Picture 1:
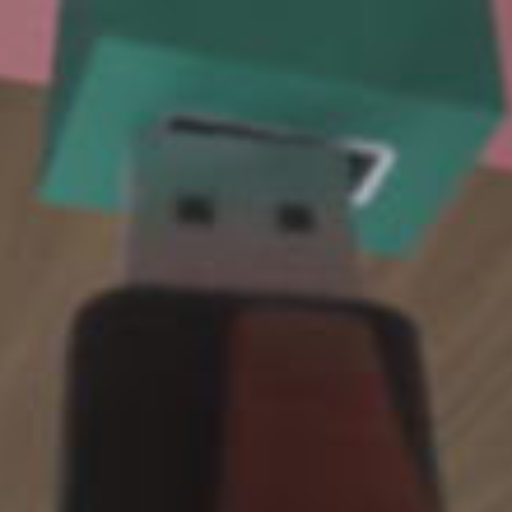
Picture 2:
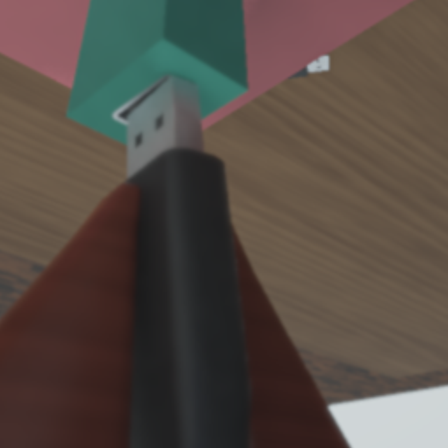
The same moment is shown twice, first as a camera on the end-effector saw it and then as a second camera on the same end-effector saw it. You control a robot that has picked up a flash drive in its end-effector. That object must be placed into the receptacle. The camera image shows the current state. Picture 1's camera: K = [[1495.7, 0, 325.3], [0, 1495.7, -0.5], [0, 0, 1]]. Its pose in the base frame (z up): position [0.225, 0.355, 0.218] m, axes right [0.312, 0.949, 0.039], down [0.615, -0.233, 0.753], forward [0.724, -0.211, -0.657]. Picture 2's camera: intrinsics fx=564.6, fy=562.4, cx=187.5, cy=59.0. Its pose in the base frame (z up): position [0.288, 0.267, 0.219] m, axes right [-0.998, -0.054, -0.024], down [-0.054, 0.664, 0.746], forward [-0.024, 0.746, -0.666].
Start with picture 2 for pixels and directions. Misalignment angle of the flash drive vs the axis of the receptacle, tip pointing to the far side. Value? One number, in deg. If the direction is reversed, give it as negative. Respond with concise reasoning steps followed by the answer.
If it were straight, the flash drive would be seen about 53° from end-on
It's seen about 57° from end-on
Its tail end leans 57 - 53 = 4° to the far side, so its tip points to the near side
Answer: -4
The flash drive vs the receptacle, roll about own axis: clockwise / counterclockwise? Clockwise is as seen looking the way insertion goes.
counterclockwise
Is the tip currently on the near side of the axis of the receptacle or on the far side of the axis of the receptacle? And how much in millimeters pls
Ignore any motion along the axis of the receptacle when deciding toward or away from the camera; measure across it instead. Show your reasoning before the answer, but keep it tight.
Picture 2: tip at (161, 100), receptacle at (154, 104)
Picture 1: tip at (234, 160), receptacle at (267, 158)
Let g be the gap along the axis, d the offset away from picture 2's camera, and s the offset to the right in picture 2
s ≈ 1.0 mm
In picture 2 it looks -0.6 mm out along the axis: 0.8 g + 0.6 d = -0.6
In picture 1 it looks -1.8 mm across the axis (right is positive): 0.95 d - 0.3 s = -1.8
Solving: g = 0.4 mm, d = -1.6 mm
Answer: 1.6 mm to the near side
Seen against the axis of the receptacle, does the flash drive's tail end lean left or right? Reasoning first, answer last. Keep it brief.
Tip at (161, 100)
30 mm back along its center line: (172, 328)
If it were straight, that would be at (145, 323)
The difference has a component of 27.2 px right
At about 9.27 px/mm, that's 27.2 / 9.27 = 2.9 mm
Its tail end leans asin(2.9 / 30) = 6° that way, so its tip points left
Answer: right
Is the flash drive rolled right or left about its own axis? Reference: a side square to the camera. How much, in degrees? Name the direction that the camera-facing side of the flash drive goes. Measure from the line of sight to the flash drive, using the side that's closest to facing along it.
34° right
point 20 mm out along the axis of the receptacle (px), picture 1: (273, 505)
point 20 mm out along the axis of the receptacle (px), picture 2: (143, 235)
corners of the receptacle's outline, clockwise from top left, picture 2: (115, 115), (168, 76), (195, 91), (141, 128)
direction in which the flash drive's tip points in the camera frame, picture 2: [-0.07, -0.79, 0.61]
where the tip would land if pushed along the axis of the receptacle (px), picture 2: (161, 97)
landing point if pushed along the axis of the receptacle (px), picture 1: (234, 154)
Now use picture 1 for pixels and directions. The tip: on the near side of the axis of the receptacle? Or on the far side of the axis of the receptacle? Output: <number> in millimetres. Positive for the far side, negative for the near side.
-0.5
